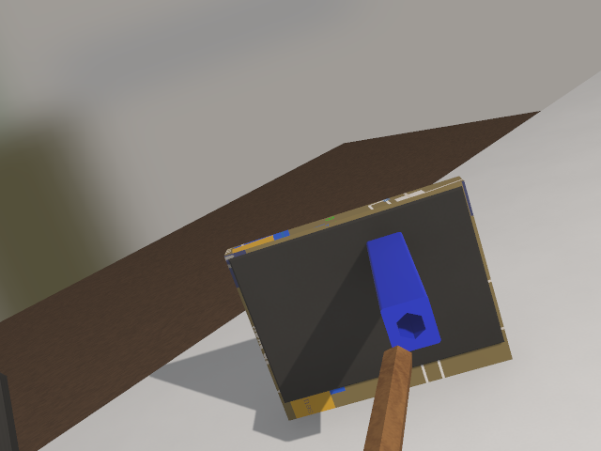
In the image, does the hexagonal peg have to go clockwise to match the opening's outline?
No.
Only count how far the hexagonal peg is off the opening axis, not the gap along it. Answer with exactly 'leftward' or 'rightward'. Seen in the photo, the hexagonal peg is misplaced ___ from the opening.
leftward
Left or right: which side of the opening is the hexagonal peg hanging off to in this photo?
left
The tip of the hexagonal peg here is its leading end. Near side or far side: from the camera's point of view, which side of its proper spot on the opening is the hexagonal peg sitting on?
Near side
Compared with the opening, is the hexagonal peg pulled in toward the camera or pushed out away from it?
Pulled in
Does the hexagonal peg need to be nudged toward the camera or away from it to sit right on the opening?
Away from it
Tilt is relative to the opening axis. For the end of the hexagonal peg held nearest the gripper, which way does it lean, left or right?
left
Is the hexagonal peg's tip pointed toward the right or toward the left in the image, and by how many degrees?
Toward the right, 11.8°
